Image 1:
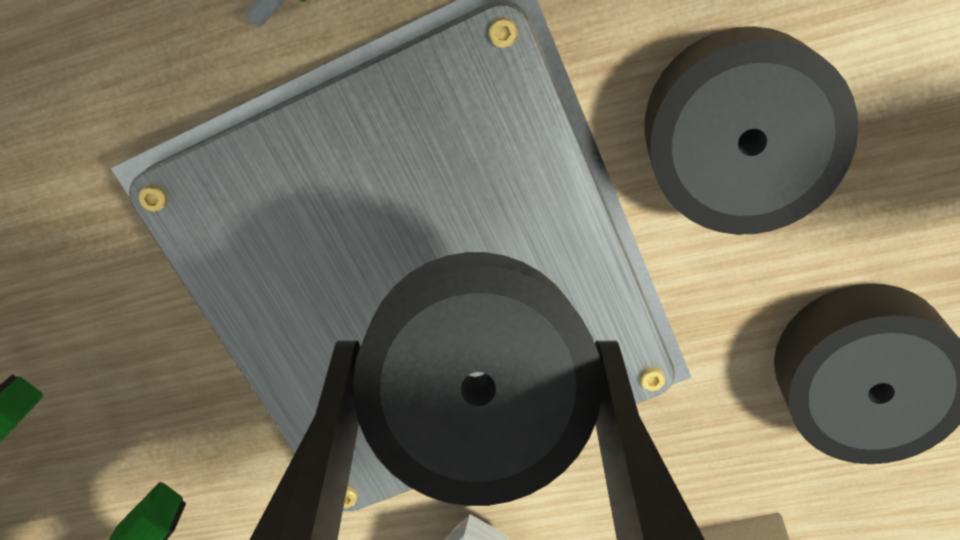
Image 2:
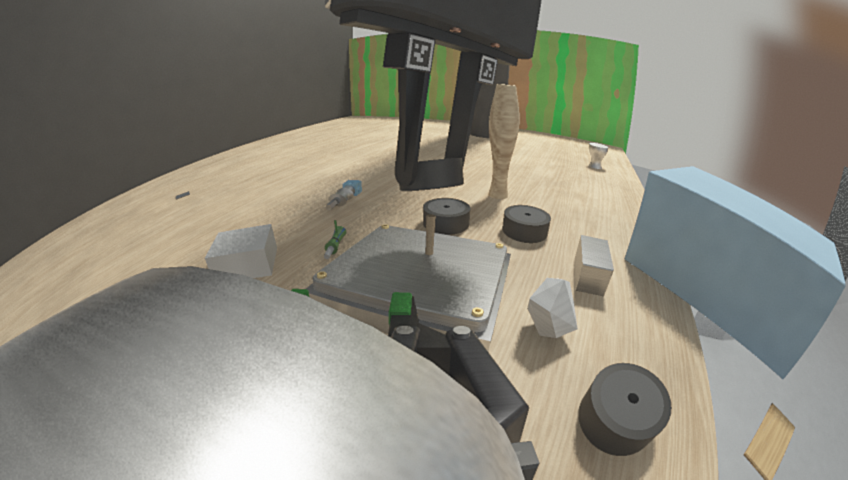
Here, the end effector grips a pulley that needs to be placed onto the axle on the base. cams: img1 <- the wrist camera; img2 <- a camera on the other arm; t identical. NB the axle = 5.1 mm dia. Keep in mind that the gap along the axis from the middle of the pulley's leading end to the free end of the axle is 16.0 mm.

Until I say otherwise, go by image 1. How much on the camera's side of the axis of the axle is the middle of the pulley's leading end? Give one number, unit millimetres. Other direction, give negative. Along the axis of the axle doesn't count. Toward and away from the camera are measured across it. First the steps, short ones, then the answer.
Image 1: leading end at (475, 361), axle at (462, 330)
Image 2: leading end at (432, 187), axle at (431, 215)
Let g be the gap along the axis, d the offset away from image 1's camera, and s the offset to the right in image 1
s ≈ 2.3 mm
In image 1 it looks 5.1 mm out along the axis: 0.45 g + 0.89 d - 0.01 s = 5.1
In image 2 it looks 16.2 mm out along the axis: 0.95 g - 0.22 d + 0.24 s = 16.2
Solving: g = 15.9 mm, d = -2.3 mm
Final answer: 2.3
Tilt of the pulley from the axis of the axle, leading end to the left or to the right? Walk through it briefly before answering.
Leading end at (475, 361)
10 mm back along its center line: (477, 378)
If it were straight, that would be at (475, 392)
The difference has a component of 1.8 px to the right
At about 6.39 px/mm, that's 1.8 / 6.39 = 0.3 mm
Its tail end leans asin(0.3 / 10) = 2° that way, so its leading end points to the left
Final answer: left
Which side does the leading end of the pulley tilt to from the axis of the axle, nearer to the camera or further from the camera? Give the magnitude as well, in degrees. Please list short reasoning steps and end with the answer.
If it were straight, the pulley would be seen about 29° from end-on
It's seen about 16° from end-on
Its tail end leans 29 - 16 = 13° nearer to the camera, so its leading end points further from the camera
Final answer: 13° further
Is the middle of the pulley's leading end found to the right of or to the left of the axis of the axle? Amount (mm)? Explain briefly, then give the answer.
Leading end at (475, 361), axle at (462, 330)
Gap along the axis ≈ 16.0 mm
Pushed straight on, it lands at (475, 319)
Its miss has a component of 12.3 px to the right
Scale that way ≈ 5.35 px/mm
Offset = 12.3 / 5.35 = 2.3 mm
Final answer: 2.3 mm right
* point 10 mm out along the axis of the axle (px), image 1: (462, 356)
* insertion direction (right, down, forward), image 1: [0.00, -0.39, 0.92]
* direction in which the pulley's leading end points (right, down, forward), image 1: [-0.03, -0.17, 0.98]
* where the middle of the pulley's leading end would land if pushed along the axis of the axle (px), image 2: (430, 213)
